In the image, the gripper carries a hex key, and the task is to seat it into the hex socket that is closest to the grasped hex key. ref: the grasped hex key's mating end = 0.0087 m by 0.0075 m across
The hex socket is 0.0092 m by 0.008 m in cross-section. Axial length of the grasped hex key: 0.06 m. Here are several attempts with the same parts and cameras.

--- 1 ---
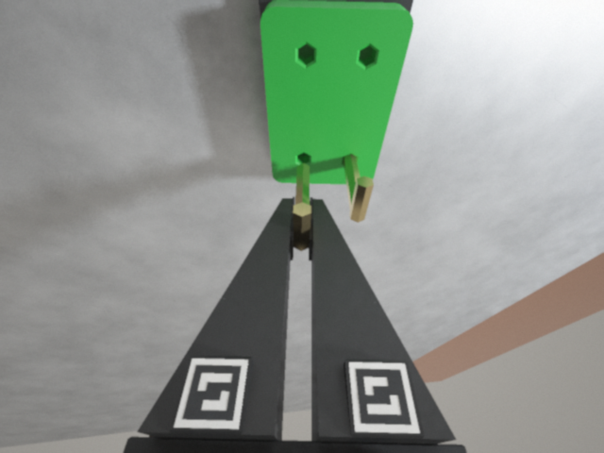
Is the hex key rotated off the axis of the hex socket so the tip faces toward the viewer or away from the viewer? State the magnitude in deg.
0°

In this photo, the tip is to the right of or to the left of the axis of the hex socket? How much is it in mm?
0.0 mm

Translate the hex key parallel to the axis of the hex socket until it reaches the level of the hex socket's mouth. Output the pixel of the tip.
(303,159)

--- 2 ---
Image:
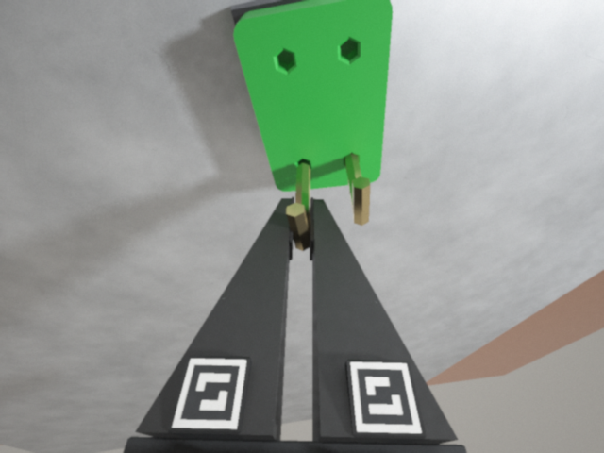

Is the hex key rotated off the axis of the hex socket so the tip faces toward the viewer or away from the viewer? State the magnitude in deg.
0°

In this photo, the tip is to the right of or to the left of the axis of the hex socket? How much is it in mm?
Right, 0.1 mm

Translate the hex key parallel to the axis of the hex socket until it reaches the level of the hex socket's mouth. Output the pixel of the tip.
(303,165)

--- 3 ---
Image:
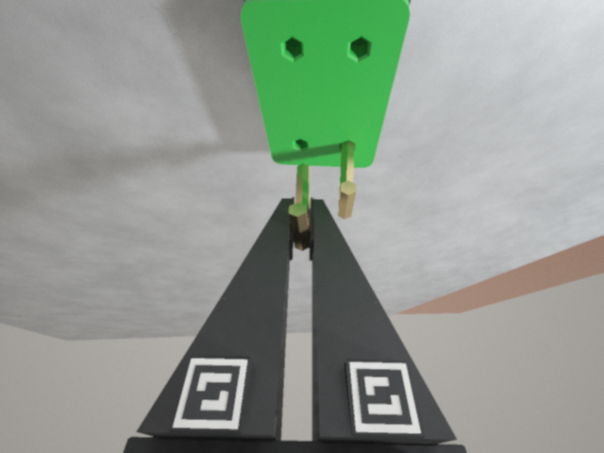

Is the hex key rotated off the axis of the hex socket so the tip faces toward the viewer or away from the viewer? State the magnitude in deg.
Away, 15°

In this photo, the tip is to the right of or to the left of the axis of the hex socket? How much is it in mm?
Right, 3.7 mm

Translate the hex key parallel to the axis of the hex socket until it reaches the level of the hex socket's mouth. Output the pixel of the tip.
(306,148)

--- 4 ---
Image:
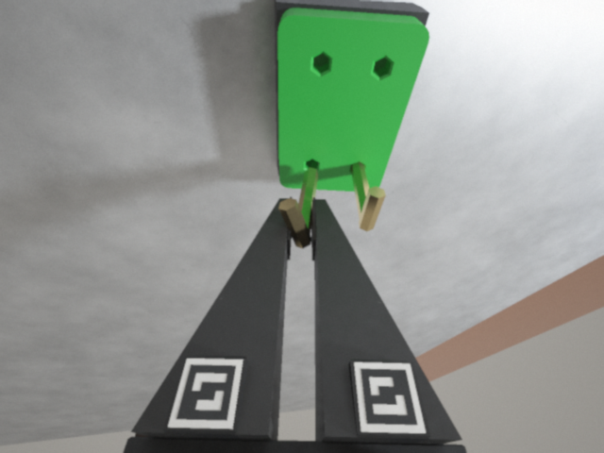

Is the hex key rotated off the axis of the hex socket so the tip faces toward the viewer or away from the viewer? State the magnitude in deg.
Away, 5°

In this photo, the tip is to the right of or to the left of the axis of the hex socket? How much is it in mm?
Left, 0.1 mm

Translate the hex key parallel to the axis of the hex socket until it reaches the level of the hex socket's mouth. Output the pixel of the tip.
(311,166)

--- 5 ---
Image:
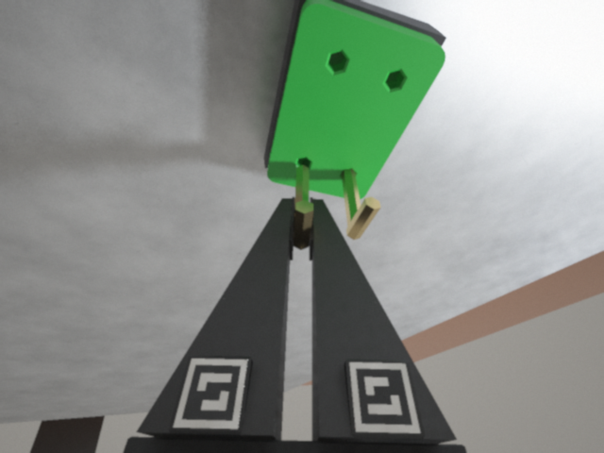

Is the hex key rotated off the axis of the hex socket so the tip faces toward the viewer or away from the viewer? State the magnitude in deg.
Away, 3°

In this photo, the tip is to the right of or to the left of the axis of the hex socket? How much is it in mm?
Left, 0.7 mm

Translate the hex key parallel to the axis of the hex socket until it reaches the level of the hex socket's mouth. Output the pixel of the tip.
(302,167)
